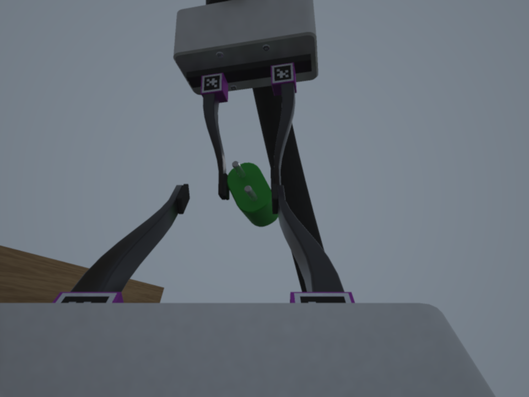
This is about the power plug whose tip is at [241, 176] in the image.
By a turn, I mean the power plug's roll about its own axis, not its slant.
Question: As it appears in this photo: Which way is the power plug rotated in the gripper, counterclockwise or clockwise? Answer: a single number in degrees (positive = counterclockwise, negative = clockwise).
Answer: +25
